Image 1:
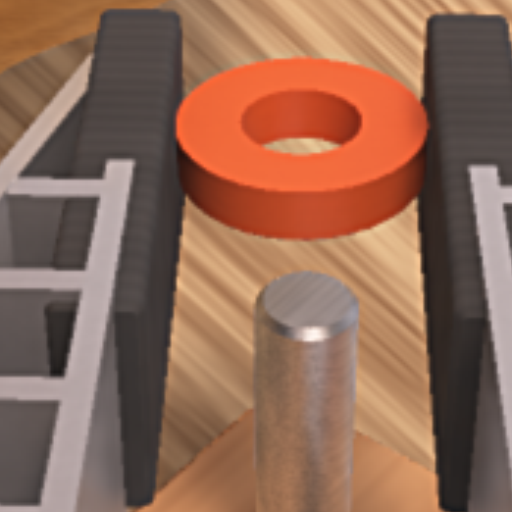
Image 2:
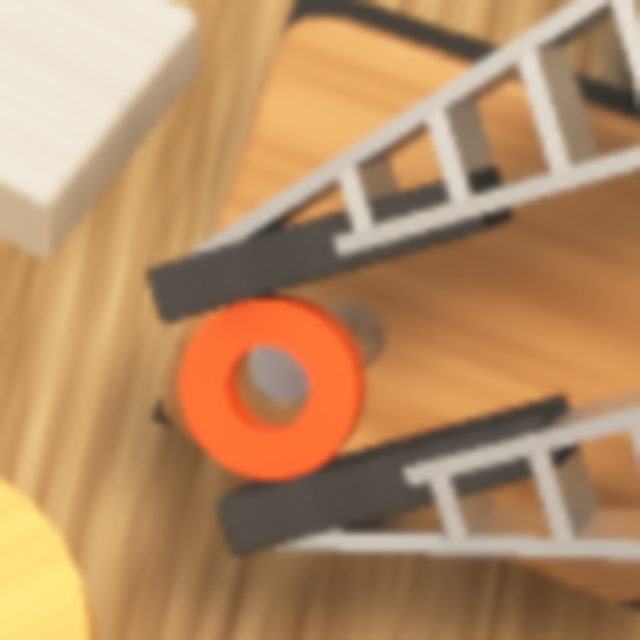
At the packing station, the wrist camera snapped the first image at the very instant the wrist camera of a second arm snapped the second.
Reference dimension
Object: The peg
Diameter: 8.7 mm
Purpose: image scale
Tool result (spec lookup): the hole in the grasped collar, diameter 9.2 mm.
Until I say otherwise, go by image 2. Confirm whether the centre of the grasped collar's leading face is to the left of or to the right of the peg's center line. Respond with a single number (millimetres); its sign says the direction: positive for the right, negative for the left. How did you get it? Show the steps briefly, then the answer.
Leading end at [279, 383], peg at [284, 368]
Gap along the axis ≈ 15.6 mm
Pushed straight on, it lands at [312, 366]
Its miss has a component of 28.2 px to the right
Scale that way ≈ 8.89 px/mm
Offset = 28.2 / 8.89 = 3.2 mm
Answer: 3.2

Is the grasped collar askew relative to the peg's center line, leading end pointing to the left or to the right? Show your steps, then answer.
Leading end at [279, 383]
10 mm back along its center line: [252, 397]
If it were straight, that would be at [256, 394]
The difference has a component of 3.9 px to the left
At about 9.55 px/mm, that's 3.9 / 9.55 = 0.4 mm
Its back end leans asin(0.4 / 10) = 2° that way, so its leading end points to the right
Answer: Right

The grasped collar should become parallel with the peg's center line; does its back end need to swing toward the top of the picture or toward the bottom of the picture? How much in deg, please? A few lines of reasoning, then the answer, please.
Leading end at [279, 383]
10 mm back along its center line: [252, 397]
If it were straight, that would be at [256, 394]
The difference has a component of 2.9 px toward the bottom of the picture
At about 9.65 px/mm, that's 2.9 / 9.65 = 0.3 mm
Its back end leans asin(0.3 / 10) = 2° that way, so its leading end points toward the top of the picture
Answer: 2° up
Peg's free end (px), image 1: [307, 299]
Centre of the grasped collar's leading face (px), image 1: [301, 170]
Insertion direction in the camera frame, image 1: [0.00, 0.83, 0.57]
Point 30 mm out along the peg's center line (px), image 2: [215, 401]
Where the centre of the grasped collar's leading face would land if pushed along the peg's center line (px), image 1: [299, 324]
